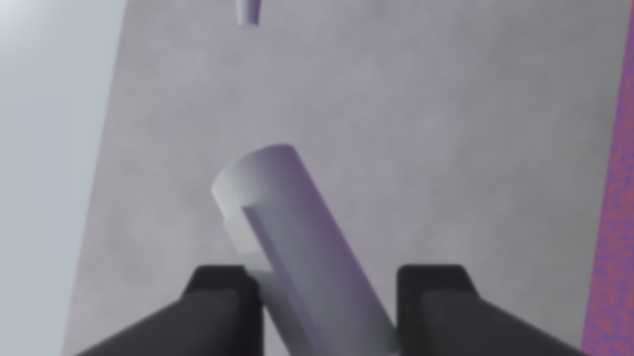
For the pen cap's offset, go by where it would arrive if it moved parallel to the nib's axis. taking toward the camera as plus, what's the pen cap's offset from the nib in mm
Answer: +1.8 mm
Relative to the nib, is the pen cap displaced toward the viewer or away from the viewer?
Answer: Toward the viewer
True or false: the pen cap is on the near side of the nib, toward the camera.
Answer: True
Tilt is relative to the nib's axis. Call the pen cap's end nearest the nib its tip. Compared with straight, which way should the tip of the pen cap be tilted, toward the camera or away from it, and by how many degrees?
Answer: Toward the camera, 11.8°
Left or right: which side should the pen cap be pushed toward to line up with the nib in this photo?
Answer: left
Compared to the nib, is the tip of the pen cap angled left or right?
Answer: Left.
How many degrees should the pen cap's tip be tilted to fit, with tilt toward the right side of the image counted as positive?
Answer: 26.6°
